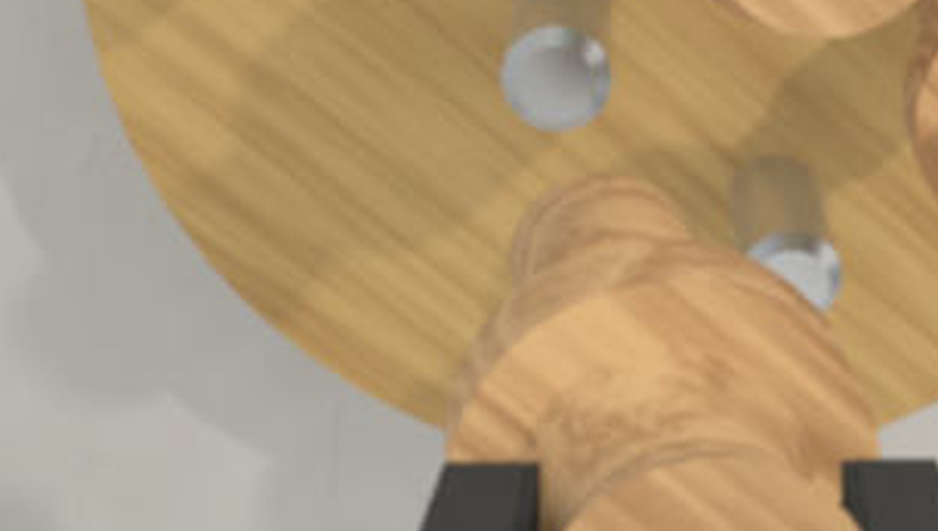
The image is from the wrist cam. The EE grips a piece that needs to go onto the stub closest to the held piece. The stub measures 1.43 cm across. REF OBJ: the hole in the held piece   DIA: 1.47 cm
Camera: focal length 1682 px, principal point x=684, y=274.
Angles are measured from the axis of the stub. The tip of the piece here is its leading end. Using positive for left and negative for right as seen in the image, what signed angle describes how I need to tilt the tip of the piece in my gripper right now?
-6°

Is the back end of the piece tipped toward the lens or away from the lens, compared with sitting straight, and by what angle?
Toward the lens, 5°

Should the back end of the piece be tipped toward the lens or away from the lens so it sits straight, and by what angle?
Away from the lens, 5°

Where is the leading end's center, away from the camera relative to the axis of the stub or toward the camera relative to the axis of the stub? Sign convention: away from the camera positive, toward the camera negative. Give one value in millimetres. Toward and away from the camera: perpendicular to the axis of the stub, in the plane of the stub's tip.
5.9

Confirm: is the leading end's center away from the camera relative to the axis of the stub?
Yes
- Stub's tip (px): x=556, y=84
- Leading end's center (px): x=600, y=257
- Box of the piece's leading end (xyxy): [509, 171, 689, 340]
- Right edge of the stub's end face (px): x=596, y=87
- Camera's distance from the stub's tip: 21.9 cm
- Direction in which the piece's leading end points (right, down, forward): [-0.15, -0.36, 0.92]
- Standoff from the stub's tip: 38.3 mm
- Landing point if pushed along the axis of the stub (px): x=603, y=130
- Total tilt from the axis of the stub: 8°
